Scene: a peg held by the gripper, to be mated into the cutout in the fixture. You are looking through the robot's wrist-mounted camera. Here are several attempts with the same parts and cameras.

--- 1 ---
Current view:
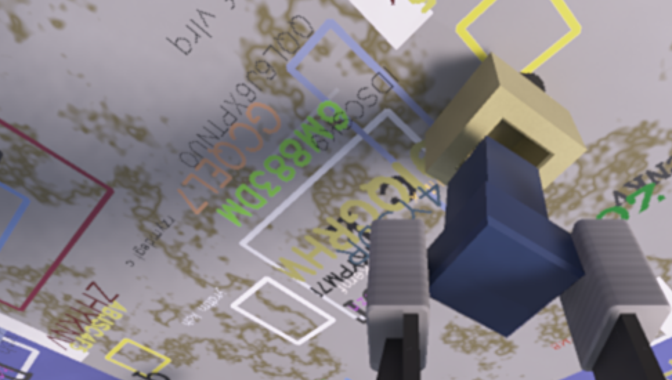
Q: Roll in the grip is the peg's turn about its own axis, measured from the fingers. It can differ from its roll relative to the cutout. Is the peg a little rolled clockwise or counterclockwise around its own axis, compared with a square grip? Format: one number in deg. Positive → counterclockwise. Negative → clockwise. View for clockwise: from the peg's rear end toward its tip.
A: -31
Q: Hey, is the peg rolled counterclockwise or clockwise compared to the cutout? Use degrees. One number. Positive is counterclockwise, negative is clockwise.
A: 3
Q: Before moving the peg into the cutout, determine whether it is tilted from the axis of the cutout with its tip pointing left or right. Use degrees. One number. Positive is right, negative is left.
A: 3
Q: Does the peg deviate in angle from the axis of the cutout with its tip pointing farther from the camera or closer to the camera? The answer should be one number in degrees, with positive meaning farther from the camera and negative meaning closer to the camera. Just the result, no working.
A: 5
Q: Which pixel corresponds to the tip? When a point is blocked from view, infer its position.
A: [491, 174]

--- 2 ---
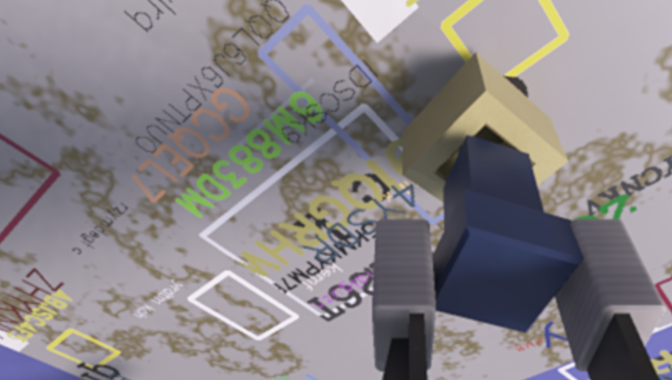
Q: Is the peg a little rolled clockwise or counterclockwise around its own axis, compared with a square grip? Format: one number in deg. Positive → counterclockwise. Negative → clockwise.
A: -17
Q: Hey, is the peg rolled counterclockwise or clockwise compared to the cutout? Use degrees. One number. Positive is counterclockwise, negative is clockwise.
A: 22
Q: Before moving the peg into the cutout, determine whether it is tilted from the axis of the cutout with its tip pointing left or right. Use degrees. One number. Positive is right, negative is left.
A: 2
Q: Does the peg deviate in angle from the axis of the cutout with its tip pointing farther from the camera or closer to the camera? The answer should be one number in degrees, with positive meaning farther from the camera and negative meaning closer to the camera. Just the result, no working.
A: 3
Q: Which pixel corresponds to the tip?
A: [484, 169]

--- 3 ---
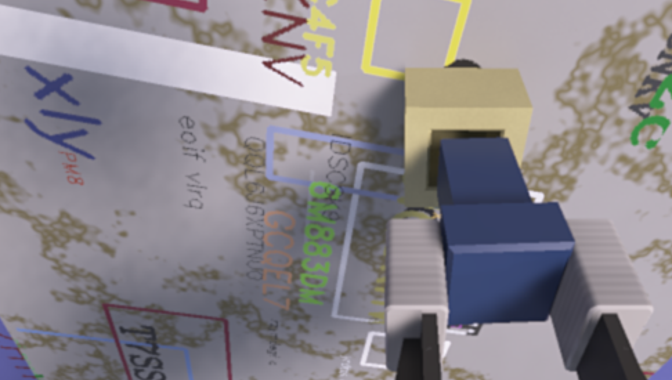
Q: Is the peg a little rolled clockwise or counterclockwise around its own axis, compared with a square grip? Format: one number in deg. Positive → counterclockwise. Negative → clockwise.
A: 0
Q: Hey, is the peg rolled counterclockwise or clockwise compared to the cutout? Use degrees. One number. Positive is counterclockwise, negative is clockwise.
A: 0
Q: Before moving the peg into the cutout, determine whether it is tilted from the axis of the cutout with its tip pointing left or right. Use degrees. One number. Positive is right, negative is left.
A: -3
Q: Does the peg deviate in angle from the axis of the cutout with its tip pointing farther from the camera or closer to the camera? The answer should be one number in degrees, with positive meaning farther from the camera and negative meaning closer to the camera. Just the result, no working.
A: -1
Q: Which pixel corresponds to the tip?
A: [470, 165]

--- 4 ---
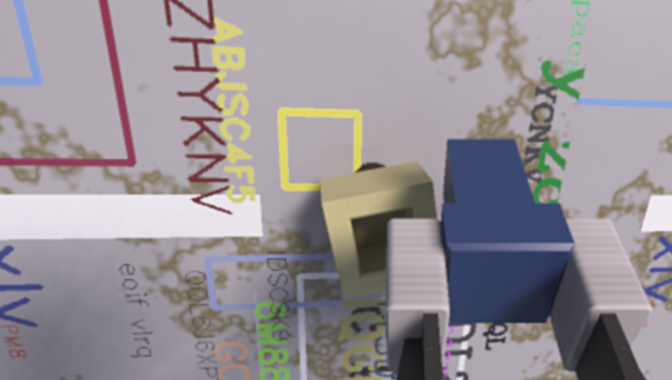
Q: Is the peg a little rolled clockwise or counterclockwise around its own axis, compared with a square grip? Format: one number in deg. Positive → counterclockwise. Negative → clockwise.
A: 0
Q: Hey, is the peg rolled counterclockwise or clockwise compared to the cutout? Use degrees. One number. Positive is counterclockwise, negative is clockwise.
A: -7
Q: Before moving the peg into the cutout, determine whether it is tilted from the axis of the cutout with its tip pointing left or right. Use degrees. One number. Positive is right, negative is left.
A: 9
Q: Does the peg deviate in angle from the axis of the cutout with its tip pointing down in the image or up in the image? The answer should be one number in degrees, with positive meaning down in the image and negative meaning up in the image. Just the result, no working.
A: -19
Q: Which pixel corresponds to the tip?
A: [476, 165]

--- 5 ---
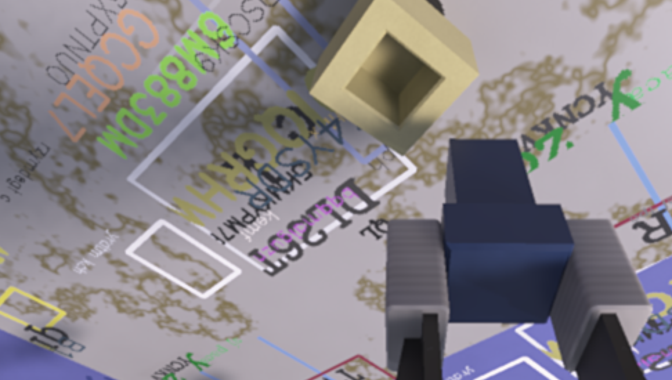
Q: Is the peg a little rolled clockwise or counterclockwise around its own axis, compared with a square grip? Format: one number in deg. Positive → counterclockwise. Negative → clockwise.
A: 0
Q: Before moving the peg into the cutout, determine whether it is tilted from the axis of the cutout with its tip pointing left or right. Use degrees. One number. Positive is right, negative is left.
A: 0
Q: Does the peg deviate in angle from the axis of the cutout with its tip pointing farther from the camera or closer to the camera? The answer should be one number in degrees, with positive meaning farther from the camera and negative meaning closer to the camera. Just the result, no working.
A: 0
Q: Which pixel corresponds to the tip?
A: [478, 165]

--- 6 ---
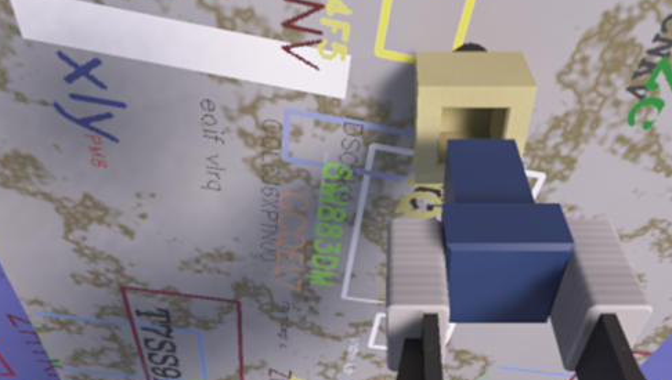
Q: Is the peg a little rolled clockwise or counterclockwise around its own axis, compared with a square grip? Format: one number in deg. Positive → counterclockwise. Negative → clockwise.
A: 0
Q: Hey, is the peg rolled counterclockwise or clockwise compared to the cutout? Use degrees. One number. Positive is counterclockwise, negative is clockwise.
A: 0
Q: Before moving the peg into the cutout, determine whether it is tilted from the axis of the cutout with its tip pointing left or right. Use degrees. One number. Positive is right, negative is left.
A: 0
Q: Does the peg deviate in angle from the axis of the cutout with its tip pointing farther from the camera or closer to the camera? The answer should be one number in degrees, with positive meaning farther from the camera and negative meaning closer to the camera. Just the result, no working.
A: 0
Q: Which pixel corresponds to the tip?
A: [476, 165]

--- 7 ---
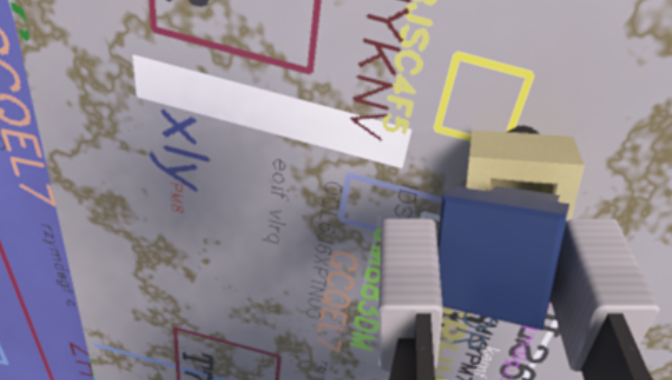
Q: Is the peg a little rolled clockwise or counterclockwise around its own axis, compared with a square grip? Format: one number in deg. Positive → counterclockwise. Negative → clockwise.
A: -5
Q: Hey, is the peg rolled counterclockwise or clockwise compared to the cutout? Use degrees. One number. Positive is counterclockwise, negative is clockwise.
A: 0
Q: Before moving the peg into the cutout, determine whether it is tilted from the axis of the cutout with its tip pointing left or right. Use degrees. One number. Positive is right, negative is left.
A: 9
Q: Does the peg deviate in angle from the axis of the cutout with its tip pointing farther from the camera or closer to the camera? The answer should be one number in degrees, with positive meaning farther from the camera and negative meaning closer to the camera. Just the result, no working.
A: 19
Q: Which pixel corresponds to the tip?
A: [522, 220]
